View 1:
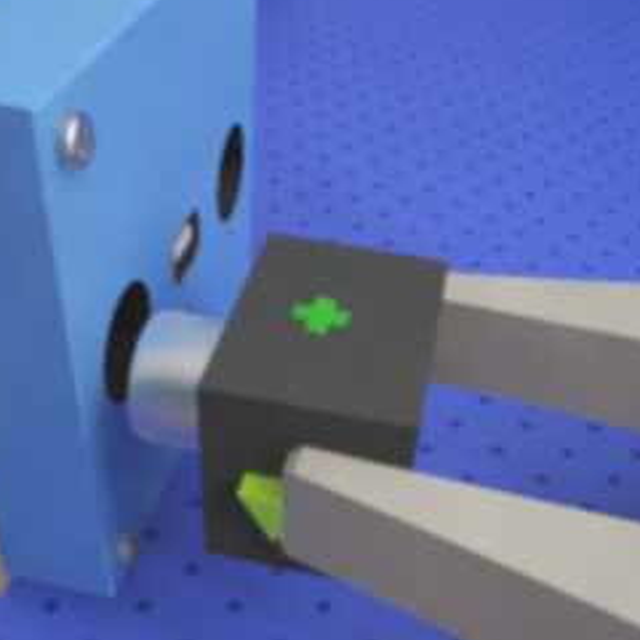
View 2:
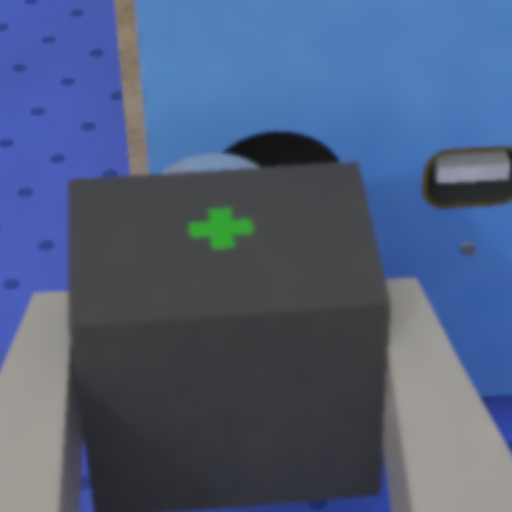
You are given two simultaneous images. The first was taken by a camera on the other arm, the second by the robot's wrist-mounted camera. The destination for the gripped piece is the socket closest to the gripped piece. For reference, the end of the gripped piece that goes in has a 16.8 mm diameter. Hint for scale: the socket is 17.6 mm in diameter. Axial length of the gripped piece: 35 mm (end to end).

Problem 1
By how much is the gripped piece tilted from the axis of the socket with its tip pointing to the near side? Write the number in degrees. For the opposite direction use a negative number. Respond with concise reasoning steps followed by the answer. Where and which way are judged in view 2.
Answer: Tip at (212, 208)
30 mm back along its center line: (231, 383)
If it were straight, that would be at (229, 387)
The difference has a component of 3.2 px to the near side
At about 6.69 px/mm, that's 3.2 / 6.69 = 0.5 mm
Its back end leans asin(0.5 / 30) = 1° that way, so its tip points to the far side
Answer: -1
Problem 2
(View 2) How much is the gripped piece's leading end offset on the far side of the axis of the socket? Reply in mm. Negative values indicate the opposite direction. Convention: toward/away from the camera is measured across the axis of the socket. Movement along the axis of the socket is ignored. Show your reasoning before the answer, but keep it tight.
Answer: View 2: tip at (212, 208), socket at (275, 188)
View 1: tip at (150, 374), socket at (128, 342)
Let g be the gap along the axis, d the offset away from view 2's camera, and s the offset to the right in view 2
s ≈ -7.8 mm
In view 2 it looks 1.2 mm out along the axis: 0.62 g + 0.78 d + 0.03 s = 1.2
In view 1 it looks 3.5 mm out along the axis: 0.95 g + 0.23 d + 0.23 s = 3.5
Solving: g = 6.3 mm, d = -3.2 mm
Answer: -3.2
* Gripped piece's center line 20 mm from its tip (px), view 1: (302, 402)
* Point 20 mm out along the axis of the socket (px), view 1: (269, 370)
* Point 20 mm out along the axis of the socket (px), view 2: (290, 297)
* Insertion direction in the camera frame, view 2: [-0.11, -0.70, 0.71]
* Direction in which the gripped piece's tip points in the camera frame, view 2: [-0.12, -0.68, 0.72]
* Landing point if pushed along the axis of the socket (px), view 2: (209, 175)
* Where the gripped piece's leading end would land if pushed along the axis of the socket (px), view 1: (104, 364)
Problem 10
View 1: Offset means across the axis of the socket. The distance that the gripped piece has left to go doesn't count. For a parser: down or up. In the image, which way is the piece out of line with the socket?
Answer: down
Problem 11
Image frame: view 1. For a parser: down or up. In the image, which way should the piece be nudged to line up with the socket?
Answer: up
